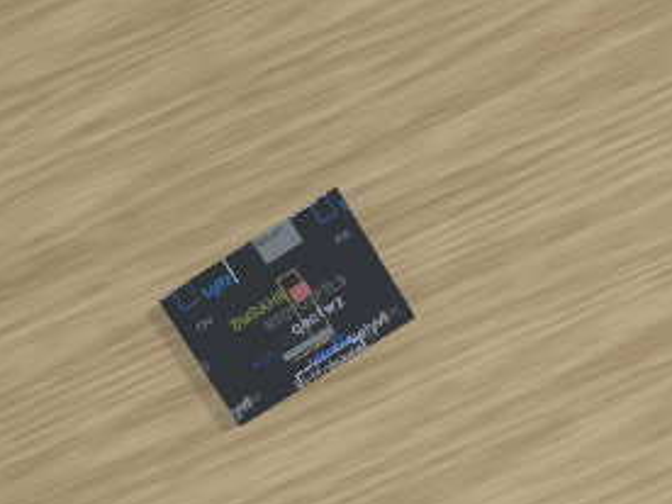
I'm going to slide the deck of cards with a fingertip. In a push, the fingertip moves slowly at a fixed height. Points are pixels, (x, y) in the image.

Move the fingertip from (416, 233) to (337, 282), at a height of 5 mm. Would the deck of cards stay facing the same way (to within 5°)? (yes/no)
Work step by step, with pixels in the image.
In the image, it goes mostly left.
The center of mass is at (289, 310).
The push's line passes through the center of mass.
Pushing left, through the center of mass, slides it with almost no turn.
Answer: yes
